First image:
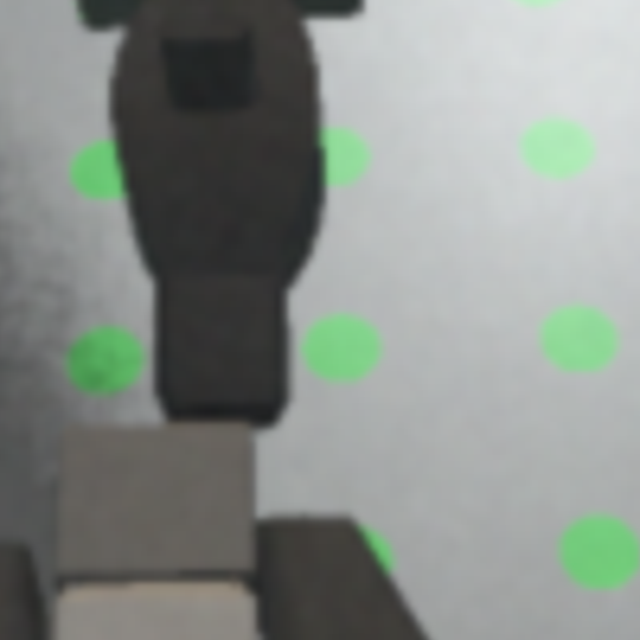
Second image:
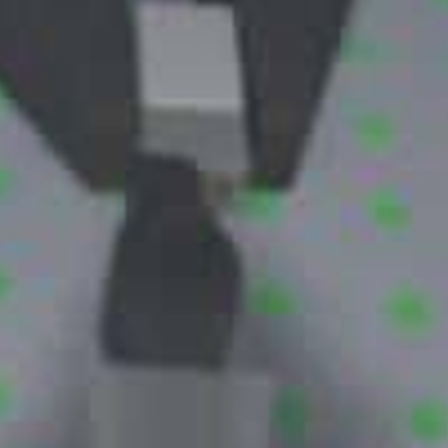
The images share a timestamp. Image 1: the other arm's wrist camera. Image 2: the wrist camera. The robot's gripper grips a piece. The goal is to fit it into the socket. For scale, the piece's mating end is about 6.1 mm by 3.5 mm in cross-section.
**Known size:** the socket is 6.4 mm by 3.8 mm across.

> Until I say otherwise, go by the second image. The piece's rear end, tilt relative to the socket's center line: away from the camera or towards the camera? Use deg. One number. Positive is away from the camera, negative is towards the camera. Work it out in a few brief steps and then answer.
If it were straight, the piece would be seen about 43° from end-on
It's seen about 43° from end-on
Its rear end leans 43 - 43 = 0°
Answer: 0
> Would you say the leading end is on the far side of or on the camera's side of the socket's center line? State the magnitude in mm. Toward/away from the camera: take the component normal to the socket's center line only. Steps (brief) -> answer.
The second image: leading end at (161, 166), socket at (193, 191)
The first image: leading end at (223, 418), socket at (159, 451)
Let g be the gap along the axis, d the offset away from the second image's camera, and s the offset to the right in the second image
s ≈ -2.5 mm
In the second image it looks -2.3 mm out along the axis: 0.69 g + 0.72 d + 0.01 s = -2.3
In the first image it looks 1.5 mm out along the axis: 0.89 g - 0.45 d + 0.05 s = 1.5
Solving: g = 0.2 mm, d = -3.3 mm
Answer: 3.3 mm to the camera's side
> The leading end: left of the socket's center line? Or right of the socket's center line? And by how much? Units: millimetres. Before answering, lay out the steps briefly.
Leading end at (161, 166), socket at (193, 191)
Gap along the axis ≈ 0.1 mm
Pushed straight in, it lands at (161, 165)
Its miss has a component of 30.3 px left
Scale that way ≈ 12.08 px/mm
Offset = 30.3 / 12.08 = 2.5 mm
Answer: 2.5 mm left
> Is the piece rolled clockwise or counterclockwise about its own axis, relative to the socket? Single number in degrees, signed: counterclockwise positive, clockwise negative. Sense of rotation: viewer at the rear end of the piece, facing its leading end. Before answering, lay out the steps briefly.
Across its leading end, its midline runs from (132, 163) to (190, 168)
Matched to the socket, that would run from (131, 164) to (191, 167)
So it's rolled about 2° clockwise
Answer: -2
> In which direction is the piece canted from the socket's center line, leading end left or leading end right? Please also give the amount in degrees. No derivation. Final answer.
0°
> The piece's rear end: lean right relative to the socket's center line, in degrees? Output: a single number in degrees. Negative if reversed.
0
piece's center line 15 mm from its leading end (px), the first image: (220, 143)
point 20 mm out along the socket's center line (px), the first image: (161, 100)
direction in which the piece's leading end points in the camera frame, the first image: [0.00, 0.94, -0.33]
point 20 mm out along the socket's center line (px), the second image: (207, 369)
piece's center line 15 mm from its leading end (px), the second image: (169, 296)
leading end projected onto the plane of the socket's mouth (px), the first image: (223, 421)
